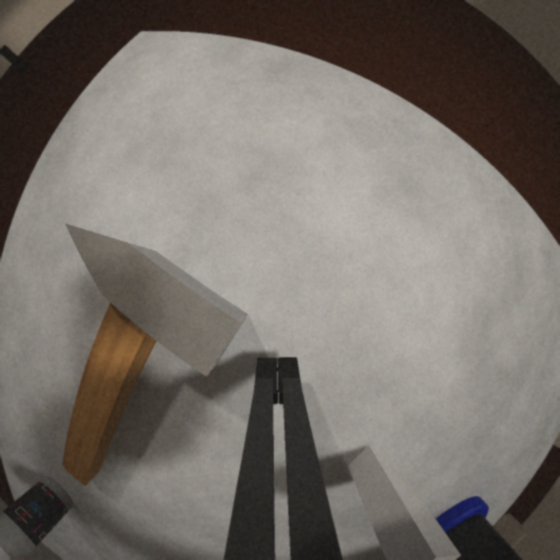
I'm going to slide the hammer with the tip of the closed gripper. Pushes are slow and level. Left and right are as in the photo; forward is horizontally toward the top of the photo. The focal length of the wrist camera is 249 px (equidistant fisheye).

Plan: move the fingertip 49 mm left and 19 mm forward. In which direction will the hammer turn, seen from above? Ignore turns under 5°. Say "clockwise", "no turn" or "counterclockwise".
no turn

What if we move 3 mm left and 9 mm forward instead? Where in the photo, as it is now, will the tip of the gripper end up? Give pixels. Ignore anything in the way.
(270, 346)

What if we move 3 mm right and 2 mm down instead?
(282, 361)
